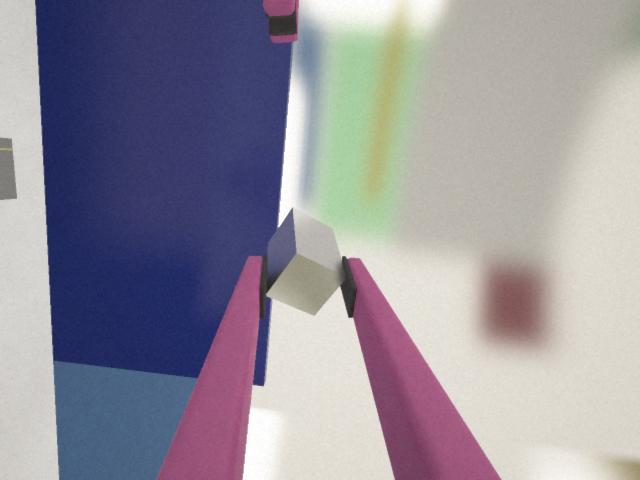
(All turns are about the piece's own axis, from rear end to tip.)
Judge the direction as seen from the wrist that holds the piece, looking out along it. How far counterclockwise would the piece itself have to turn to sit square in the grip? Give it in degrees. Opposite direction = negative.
29.4
